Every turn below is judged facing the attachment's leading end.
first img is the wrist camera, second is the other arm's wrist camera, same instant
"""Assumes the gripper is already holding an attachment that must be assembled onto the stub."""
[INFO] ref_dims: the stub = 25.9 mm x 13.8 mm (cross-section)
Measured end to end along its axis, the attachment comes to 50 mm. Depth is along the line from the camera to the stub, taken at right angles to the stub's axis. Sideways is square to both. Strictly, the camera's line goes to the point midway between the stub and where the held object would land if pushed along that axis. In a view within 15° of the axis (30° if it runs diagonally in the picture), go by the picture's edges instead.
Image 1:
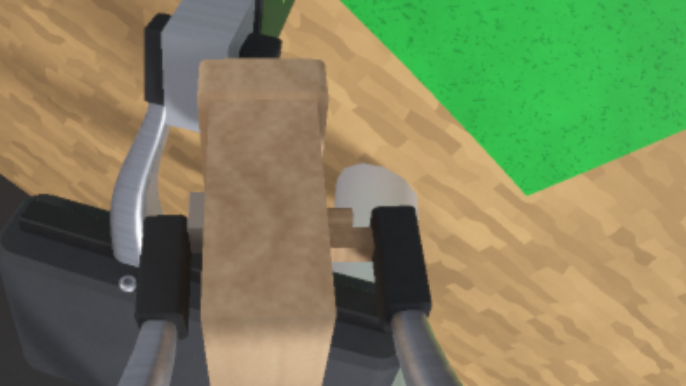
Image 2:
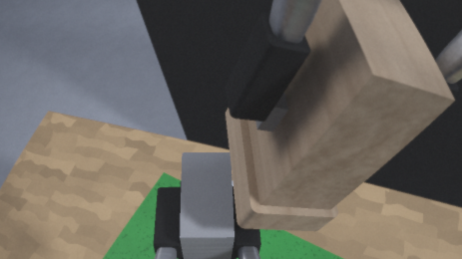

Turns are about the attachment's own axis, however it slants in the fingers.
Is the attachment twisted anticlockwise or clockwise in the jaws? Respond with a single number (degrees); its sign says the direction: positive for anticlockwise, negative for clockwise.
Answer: +3.1
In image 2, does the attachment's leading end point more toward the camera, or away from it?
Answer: Away
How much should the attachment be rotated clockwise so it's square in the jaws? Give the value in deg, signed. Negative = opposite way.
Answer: +3.1
